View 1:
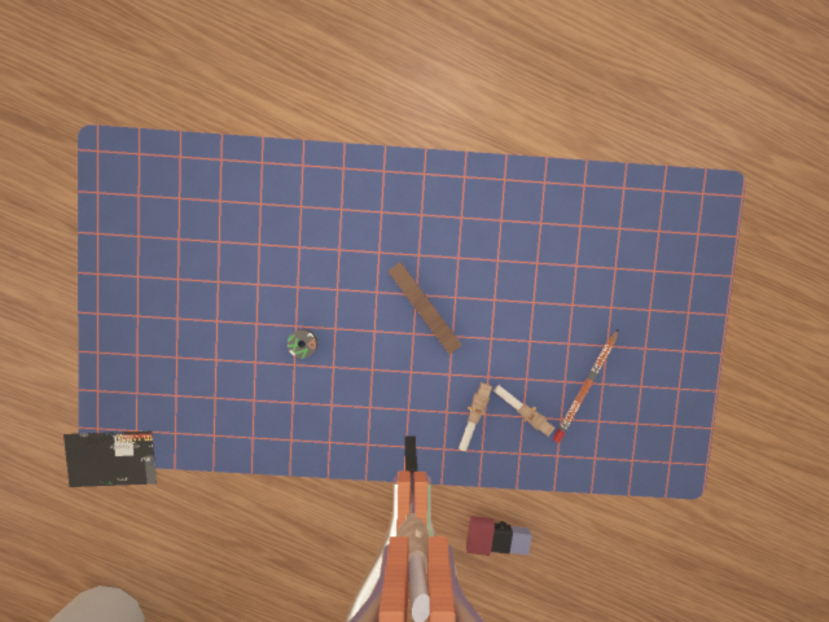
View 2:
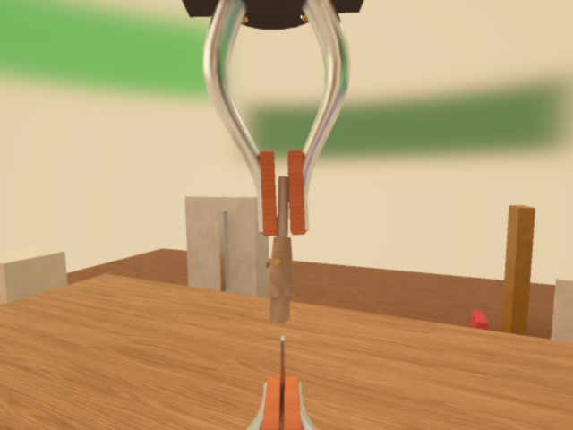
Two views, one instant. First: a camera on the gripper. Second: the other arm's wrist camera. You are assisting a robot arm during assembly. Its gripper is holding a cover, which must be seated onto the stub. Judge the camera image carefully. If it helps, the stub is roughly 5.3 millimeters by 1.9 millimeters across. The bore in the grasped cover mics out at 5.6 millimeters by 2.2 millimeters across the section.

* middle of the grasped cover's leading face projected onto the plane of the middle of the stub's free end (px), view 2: (279, 338)
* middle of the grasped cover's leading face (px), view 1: (410, 527)
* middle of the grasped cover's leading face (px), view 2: (279, 320)
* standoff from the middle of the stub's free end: 8.3 mm
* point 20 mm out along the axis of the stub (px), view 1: (414, 542)

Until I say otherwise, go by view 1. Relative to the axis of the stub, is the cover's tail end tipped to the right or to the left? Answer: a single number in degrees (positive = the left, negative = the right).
-2.1

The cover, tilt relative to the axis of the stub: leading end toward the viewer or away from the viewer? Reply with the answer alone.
away

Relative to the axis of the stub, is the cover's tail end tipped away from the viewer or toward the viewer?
toward
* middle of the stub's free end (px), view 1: (413, 518)
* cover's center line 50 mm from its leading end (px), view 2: (282, 215)

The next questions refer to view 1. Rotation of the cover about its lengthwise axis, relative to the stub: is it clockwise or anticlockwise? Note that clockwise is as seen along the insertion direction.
clockwise

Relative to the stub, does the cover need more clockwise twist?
No.
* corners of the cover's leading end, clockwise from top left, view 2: (269, 322), (276, 318), (290, 319), (283, 323)
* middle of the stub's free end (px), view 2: (282, 338)

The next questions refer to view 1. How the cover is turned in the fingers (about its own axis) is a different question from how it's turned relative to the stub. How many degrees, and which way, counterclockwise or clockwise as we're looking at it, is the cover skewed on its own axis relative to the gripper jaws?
17.0 degrees clockwise

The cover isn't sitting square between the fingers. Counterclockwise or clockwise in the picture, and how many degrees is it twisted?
Clockwise, 17.0°
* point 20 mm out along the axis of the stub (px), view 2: (282, 296)
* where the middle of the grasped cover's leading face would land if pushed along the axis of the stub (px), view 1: (410, 518)
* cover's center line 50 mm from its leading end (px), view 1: (417, 579)

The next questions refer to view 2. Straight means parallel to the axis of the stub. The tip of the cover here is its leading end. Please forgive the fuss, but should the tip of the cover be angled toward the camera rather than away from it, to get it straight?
No

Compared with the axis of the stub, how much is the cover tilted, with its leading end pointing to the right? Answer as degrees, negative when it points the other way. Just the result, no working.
-1.7

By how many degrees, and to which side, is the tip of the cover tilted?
1.7° to the left
